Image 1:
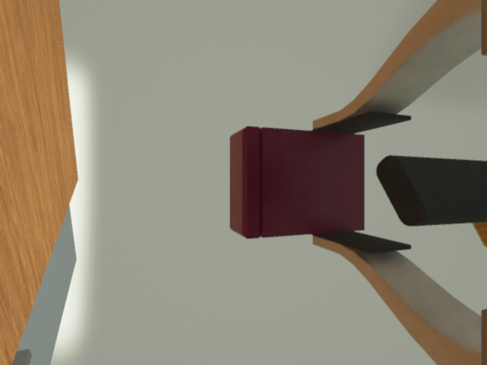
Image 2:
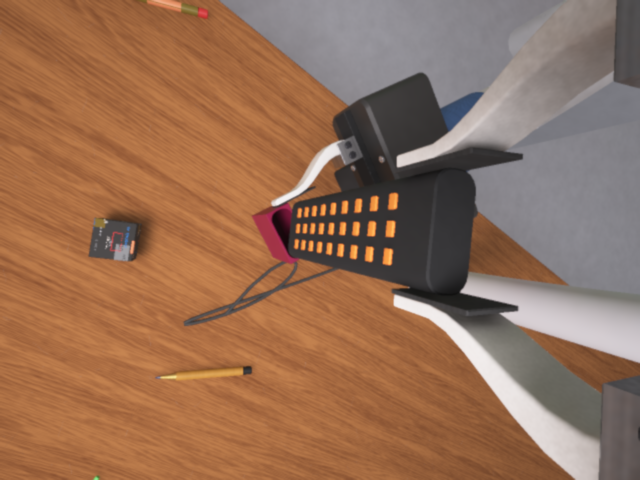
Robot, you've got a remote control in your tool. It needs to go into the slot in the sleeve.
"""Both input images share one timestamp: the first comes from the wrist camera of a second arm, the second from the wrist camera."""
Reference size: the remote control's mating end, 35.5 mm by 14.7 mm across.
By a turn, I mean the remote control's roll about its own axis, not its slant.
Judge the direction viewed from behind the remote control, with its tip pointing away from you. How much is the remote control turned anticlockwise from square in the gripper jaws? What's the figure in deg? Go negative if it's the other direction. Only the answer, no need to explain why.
-5
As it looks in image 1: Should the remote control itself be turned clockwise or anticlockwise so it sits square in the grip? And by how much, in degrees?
Clockwise, 5°
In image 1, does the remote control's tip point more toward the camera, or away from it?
Toward
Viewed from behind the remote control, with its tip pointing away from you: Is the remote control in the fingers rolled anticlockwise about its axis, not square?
No
